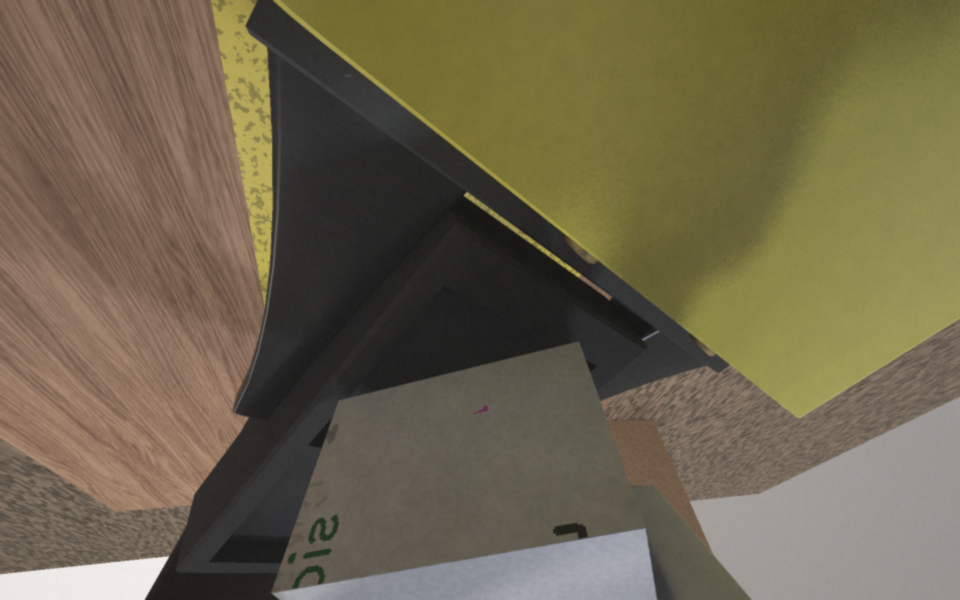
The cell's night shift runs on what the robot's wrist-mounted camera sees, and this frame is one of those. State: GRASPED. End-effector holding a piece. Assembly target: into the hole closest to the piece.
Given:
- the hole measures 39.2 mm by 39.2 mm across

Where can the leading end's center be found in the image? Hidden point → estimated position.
[489, 449]
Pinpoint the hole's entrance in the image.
[461, 403]
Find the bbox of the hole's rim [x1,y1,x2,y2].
[307, 285, 597, 476]
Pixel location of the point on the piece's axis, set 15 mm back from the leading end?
[493, 539]
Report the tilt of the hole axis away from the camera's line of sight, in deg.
54 degrees
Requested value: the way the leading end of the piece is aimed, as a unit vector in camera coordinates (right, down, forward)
[-0.02, -0.55, 0.84]
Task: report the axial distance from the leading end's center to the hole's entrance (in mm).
9.9 mm
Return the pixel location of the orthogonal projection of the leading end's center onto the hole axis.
[475, 449]
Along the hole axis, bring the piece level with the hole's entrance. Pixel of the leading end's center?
[473, 403]
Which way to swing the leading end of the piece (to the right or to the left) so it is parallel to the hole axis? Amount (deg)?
Left, 13 degrees
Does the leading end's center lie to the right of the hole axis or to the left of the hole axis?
Right
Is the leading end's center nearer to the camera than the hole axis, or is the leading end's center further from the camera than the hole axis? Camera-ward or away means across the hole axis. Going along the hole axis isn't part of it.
Further
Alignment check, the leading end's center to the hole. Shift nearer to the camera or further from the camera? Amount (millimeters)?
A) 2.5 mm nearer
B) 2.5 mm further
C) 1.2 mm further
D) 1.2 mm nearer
D
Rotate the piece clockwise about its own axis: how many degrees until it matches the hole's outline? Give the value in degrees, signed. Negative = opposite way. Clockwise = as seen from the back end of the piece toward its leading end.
-32
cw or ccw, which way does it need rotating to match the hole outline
ccw
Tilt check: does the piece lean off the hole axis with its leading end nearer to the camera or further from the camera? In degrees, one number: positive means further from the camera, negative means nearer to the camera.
9
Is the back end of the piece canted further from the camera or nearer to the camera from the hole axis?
Nearer
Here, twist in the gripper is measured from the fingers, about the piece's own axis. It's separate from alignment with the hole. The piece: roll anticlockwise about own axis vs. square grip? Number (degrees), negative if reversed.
12
